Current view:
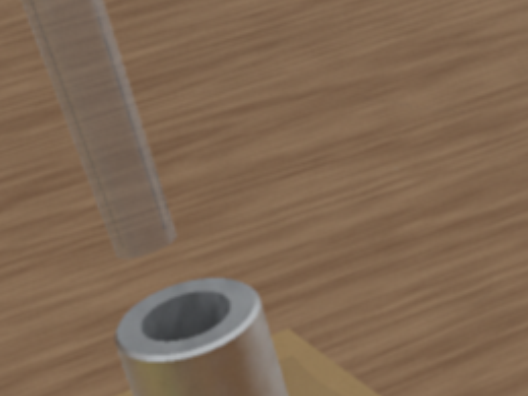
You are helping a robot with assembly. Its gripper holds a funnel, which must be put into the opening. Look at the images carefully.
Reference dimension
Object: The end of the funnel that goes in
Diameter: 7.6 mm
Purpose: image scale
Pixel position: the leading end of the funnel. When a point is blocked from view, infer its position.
(146, 245)
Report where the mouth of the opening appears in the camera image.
(185, 316)
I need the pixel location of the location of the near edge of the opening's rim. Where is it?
(192, 337)
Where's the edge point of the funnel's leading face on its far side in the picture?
(144, 237)
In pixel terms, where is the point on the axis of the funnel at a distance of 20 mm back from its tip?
(79, 51)
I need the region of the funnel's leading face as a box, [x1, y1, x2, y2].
[116, 232, 176, 258]
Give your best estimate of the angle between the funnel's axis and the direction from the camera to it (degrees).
74°
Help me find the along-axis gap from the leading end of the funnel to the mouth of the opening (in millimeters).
9 mm
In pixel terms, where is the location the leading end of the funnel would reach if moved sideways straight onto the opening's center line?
(159, 234)
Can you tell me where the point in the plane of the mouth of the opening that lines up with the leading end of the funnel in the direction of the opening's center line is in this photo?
(172, 327)
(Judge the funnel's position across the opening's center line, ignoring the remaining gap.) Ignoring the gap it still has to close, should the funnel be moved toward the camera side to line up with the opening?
No
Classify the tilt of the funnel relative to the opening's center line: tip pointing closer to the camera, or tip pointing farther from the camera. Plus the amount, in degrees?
closer, 10°
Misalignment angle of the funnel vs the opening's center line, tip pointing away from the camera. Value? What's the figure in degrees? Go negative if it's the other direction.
-10
